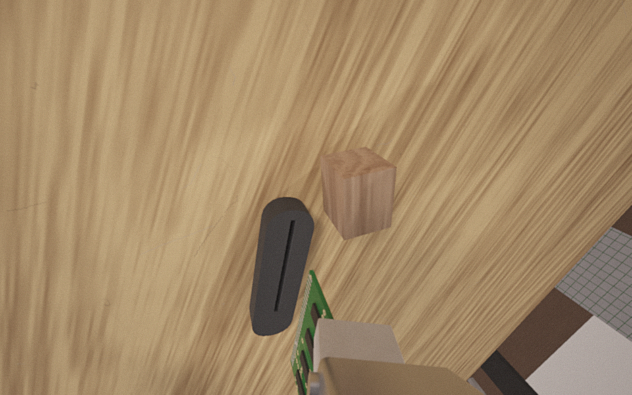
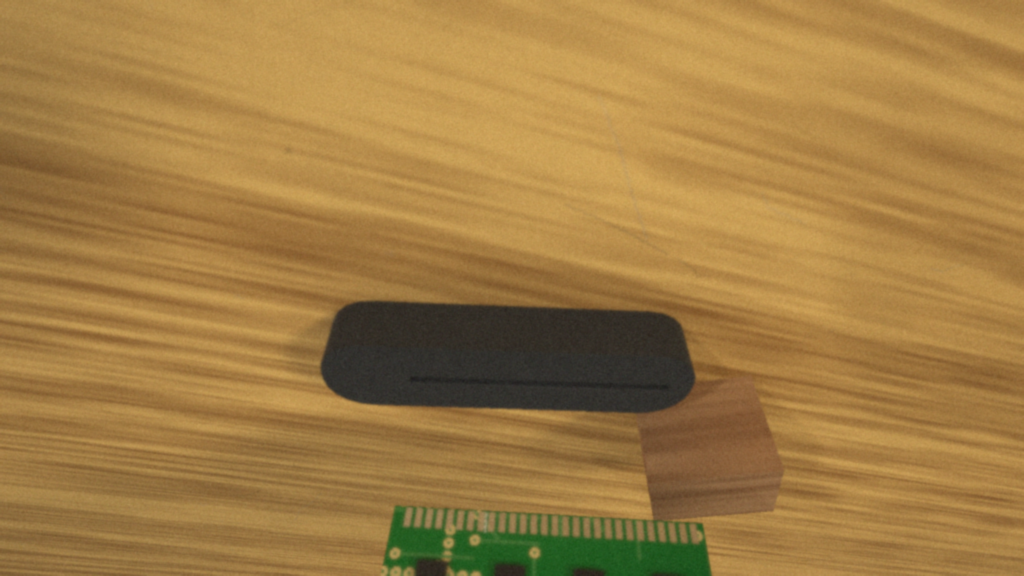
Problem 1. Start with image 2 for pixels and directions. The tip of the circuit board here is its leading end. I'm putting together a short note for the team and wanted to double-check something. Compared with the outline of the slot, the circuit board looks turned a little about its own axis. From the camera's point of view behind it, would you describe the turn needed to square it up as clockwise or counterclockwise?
Clockwise
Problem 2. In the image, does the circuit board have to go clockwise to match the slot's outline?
Yes.
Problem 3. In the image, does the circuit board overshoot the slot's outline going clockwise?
No.
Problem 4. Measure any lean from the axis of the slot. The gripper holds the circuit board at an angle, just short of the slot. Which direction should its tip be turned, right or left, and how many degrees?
Left, 3 degrees
